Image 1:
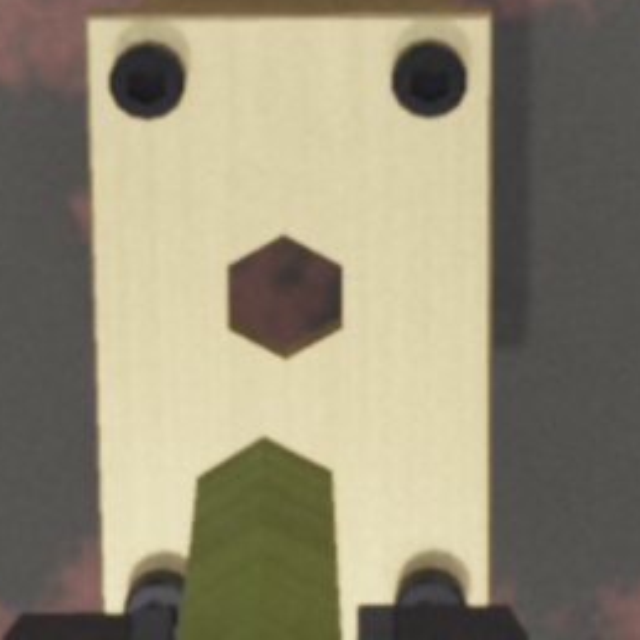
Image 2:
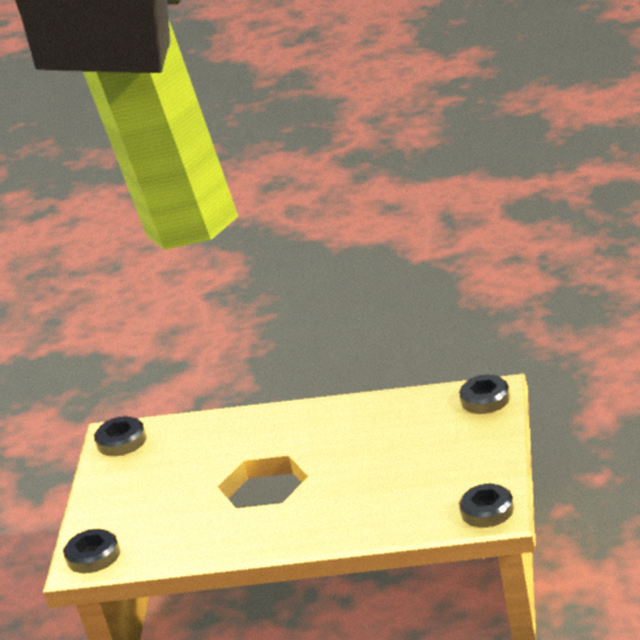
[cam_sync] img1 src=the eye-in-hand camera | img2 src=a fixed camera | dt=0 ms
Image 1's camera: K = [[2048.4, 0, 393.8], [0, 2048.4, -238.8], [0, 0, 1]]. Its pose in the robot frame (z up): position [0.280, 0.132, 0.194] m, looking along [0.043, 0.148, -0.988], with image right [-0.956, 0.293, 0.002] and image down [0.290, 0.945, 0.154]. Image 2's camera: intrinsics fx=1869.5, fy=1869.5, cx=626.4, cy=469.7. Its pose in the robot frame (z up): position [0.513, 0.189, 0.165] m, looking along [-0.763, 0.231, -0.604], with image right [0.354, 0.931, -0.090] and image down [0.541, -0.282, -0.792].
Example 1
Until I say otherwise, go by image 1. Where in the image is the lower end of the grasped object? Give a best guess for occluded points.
(265, 512)
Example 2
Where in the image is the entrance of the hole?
(284, 297)
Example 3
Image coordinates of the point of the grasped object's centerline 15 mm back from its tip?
(263, 611)
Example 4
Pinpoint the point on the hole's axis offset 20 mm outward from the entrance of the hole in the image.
(271, 401)
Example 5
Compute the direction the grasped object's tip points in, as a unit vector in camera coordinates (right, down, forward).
[-0.05, -0.05, 1.00]
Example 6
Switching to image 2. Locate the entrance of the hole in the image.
(262, 481)
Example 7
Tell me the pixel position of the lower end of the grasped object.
(192, 226)
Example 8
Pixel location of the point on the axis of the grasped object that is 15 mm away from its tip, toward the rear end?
(149, 110)
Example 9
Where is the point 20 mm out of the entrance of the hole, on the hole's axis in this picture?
(229, 354)
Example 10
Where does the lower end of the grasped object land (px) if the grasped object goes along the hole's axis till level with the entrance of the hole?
(259, 479)
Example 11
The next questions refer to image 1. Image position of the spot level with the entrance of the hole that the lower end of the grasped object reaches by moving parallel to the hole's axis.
(291, 292)
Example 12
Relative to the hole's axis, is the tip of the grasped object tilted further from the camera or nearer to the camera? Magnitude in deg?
further, 6°
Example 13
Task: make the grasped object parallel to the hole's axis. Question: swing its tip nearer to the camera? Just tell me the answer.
yes
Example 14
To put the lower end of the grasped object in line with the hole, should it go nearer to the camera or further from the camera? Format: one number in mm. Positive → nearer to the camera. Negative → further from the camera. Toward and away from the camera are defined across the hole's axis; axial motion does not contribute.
-0.6
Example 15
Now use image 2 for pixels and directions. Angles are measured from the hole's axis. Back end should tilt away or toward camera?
toward
